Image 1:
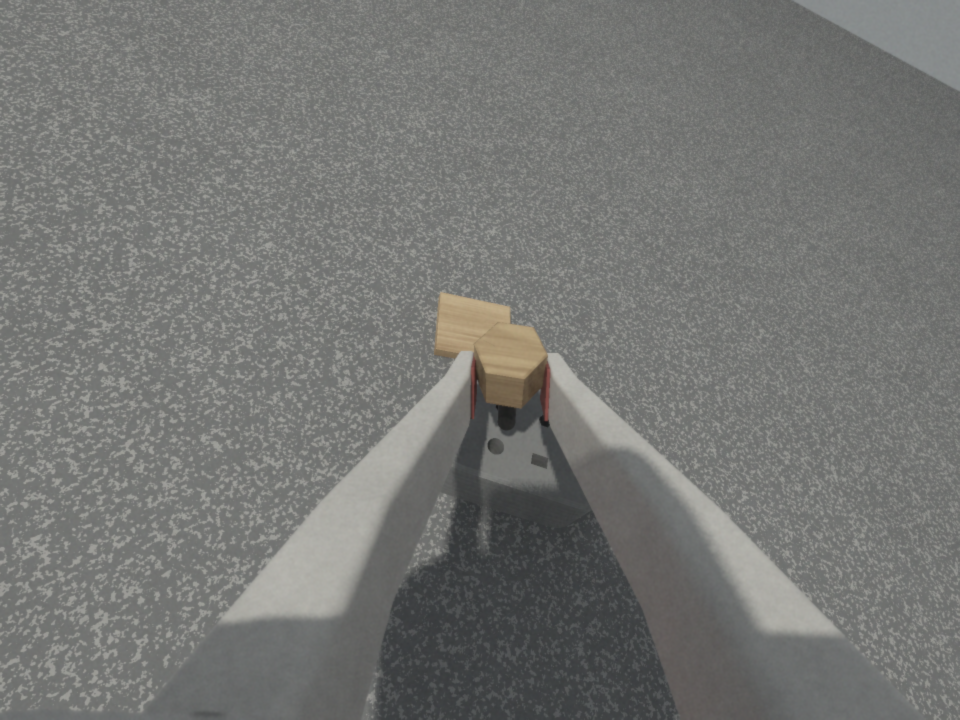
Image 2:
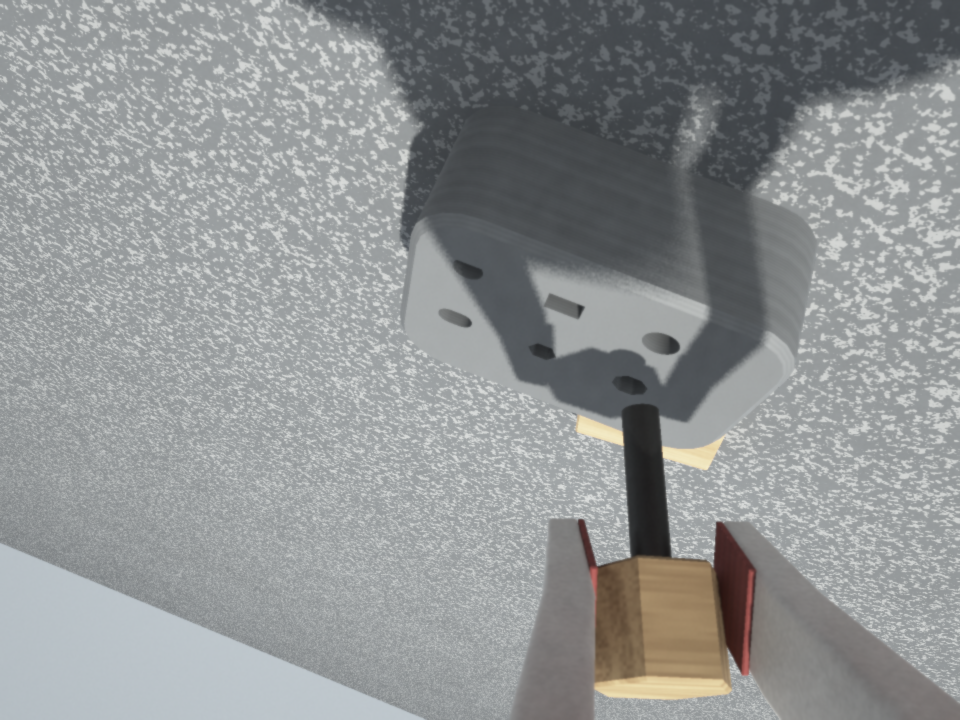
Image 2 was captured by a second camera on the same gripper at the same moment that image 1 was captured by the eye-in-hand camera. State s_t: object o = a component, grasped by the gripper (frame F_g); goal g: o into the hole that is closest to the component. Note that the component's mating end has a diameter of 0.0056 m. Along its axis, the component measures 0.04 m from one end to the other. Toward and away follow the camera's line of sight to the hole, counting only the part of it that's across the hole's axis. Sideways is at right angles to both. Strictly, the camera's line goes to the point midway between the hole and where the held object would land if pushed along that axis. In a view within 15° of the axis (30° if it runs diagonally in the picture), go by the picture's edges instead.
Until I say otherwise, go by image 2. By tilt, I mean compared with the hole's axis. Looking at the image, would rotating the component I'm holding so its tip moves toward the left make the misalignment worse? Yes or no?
Yes
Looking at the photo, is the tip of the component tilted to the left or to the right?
To the left.
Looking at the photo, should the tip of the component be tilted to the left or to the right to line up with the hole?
To the right.
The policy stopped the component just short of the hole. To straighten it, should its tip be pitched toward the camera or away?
Its tip should be pitched away from the camera.
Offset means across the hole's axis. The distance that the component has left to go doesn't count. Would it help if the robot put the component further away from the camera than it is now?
No
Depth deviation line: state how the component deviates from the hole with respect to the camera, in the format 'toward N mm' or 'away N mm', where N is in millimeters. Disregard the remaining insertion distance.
away 3.9 mm
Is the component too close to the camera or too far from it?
Too far
